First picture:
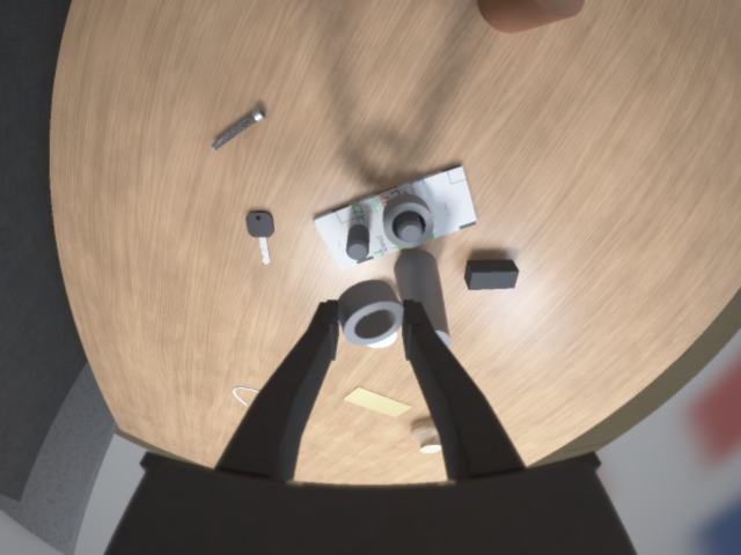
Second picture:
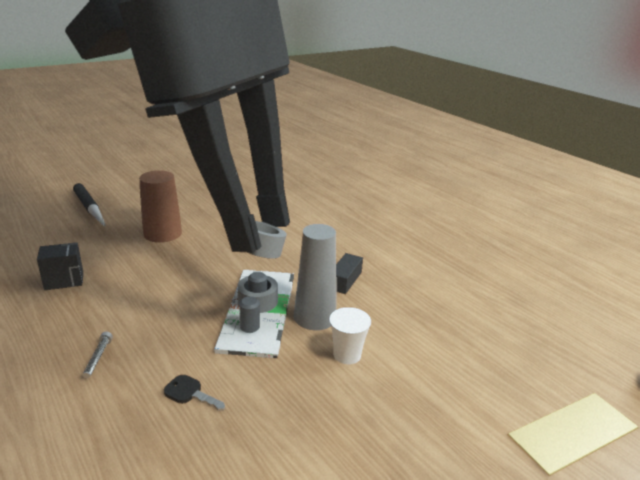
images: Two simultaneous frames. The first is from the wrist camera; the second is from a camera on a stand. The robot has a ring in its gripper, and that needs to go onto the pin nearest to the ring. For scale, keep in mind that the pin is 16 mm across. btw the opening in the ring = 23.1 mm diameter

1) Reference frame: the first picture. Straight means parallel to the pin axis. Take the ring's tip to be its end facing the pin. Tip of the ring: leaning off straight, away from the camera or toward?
Toward
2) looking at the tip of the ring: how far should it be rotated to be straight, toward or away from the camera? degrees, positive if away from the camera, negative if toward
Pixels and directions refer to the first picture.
+6°
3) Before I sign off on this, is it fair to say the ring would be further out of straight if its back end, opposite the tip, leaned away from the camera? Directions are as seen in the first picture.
Yes
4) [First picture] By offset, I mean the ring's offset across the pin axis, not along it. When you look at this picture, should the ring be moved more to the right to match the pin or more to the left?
left
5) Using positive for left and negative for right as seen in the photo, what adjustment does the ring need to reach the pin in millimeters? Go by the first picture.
+5.8 mm
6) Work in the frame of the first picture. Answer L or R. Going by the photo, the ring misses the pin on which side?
R
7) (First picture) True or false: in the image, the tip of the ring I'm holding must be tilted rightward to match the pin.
True
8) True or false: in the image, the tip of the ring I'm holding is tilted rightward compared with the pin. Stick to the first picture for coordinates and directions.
False
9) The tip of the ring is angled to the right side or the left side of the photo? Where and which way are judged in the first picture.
It is angled to the left side.
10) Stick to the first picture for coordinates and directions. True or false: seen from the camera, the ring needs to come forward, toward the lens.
True
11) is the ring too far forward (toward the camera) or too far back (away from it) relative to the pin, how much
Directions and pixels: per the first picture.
too far back, 4.9 mm
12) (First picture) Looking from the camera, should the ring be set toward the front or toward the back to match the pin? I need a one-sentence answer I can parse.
It should be set toward the front.
